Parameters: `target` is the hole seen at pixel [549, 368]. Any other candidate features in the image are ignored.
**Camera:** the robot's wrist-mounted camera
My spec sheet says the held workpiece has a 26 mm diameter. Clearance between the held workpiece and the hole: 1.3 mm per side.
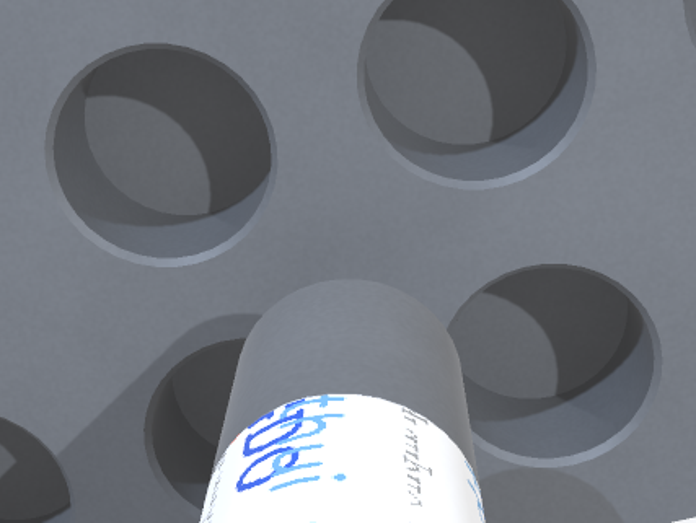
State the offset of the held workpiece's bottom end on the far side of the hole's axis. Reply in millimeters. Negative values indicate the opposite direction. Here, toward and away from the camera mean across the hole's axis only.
-13.6

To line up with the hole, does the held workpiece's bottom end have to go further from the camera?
yes
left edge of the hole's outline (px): (445, 382)
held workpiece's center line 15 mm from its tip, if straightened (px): (346, 449)
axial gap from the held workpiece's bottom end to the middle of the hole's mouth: 23.1 mm
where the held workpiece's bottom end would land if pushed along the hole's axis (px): (352, 302)
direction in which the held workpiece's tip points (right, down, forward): [0.02, -0.26, 0.96]
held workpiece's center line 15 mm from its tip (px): (346, 450)
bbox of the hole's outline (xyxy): [445, 270, 655, 461]

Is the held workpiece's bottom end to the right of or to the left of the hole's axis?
left
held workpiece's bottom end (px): (349, 382)
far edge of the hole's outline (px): (561, 460)
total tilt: 0.1°
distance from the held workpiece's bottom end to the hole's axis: 28.4 mm
